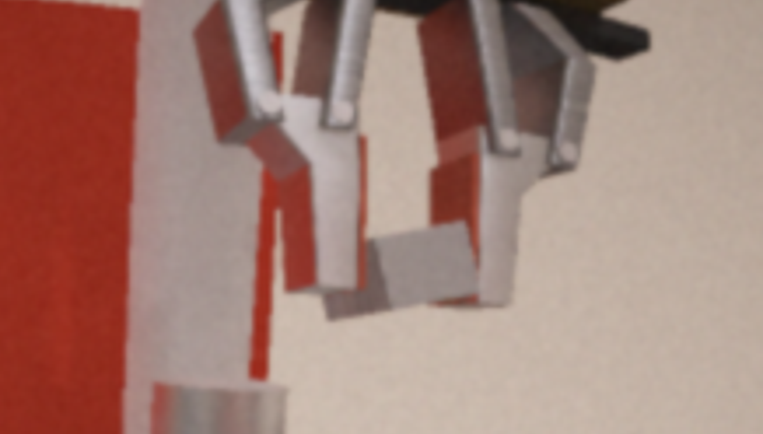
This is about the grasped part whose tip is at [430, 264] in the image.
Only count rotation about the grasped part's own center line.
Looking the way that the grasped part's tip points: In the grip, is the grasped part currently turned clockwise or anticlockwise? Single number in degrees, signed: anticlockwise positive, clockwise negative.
-16.1
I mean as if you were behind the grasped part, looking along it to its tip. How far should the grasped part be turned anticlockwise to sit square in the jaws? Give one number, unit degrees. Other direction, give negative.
16.1
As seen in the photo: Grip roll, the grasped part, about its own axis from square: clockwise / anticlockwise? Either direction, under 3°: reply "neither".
Anticlockwise
